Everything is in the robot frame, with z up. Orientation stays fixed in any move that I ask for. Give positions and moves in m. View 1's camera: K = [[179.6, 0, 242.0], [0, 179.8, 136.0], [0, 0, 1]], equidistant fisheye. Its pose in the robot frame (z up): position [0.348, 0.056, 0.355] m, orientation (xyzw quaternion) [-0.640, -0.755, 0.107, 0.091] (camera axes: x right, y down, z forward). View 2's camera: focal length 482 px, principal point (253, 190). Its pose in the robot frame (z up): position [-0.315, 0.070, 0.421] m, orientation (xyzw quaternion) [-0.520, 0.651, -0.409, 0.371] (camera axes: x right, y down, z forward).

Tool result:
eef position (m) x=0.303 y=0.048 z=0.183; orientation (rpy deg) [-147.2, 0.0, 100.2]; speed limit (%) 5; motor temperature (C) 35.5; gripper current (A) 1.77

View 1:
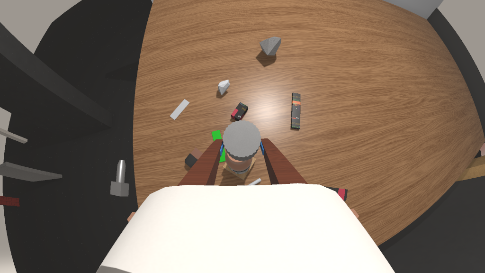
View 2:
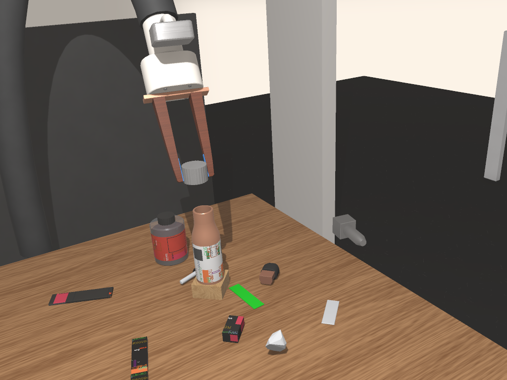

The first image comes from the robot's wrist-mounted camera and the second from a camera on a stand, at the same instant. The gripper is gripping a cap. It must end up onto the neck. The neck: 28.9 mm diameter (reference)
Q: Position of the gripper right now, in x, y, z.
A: x=0.303 y=0.048 z=0.183
